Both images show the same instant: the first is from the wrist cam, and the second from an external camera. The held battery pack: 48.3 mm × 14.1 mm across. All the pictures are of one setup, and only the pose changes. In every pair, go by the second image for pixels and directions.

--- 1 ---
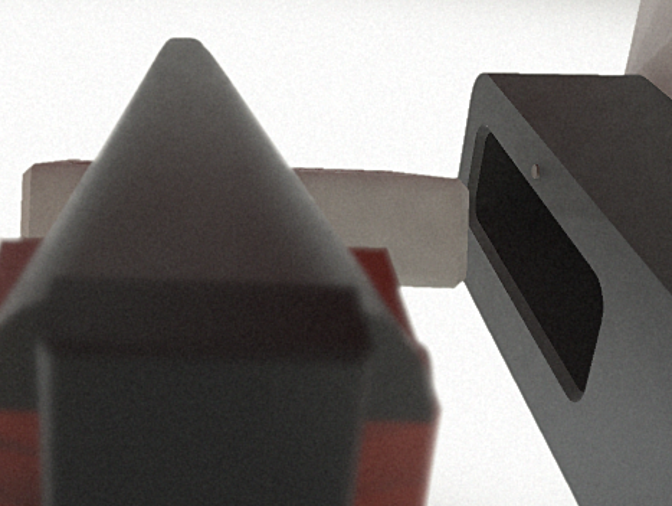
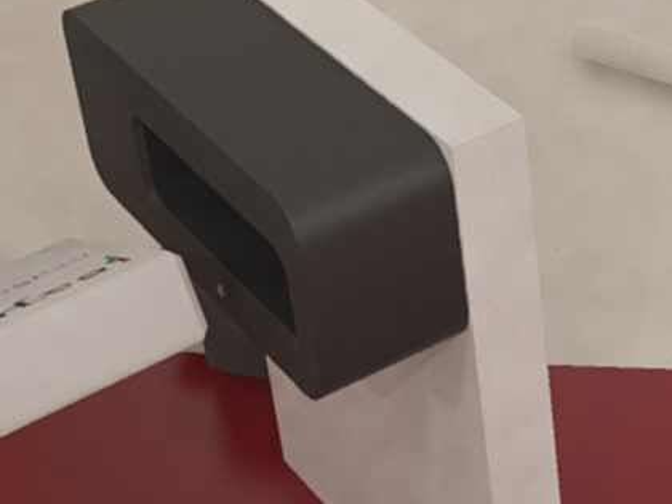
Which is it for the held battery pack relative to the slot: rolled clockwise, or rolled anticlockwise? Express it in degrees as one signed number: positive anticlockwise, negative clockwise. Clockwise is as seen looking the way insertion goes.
25
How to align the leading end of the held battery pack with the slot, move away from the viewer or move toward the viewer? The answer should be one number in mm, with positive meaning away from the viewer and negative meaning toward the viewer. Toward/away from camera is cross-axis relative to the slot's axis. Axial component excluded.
0.8
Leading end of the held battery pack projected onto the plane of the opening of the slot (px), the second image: (221, 248)

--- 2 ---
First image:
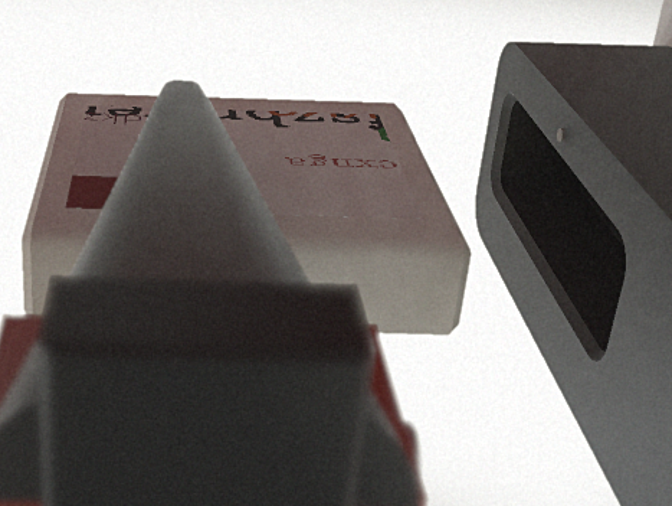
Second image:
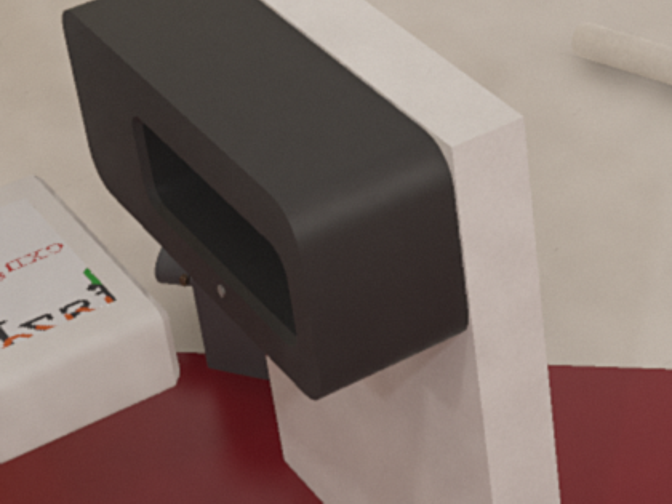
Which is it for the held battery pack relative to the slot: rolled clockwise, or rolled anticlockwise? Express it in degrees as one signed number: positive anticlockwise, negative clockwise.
0
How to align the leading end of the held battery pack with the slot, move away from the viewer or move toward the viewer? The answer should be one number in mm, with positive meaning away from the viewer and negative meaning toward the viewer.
0.1
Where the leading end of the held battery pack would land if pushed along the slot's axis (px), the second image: (211, 229)

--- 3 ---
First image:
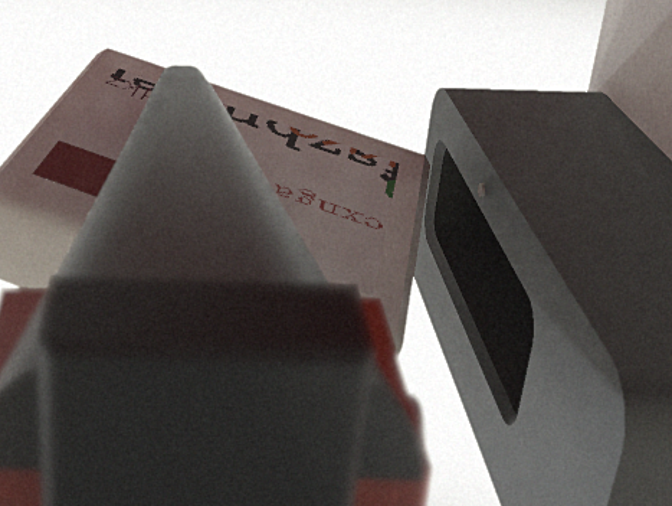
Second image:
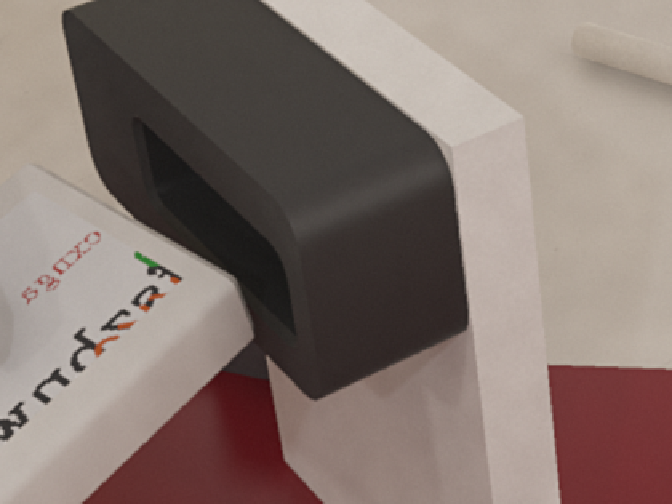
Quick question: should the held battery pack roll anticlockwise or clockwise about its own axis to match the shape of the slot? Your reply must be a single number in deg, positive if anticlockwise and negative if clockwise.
6
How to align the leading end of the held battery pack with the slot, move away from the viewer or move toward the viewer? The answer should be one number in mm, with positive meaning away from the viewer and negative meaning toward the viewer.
-3.0
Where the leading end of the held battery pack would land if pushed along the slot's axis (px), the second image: (201, 219)
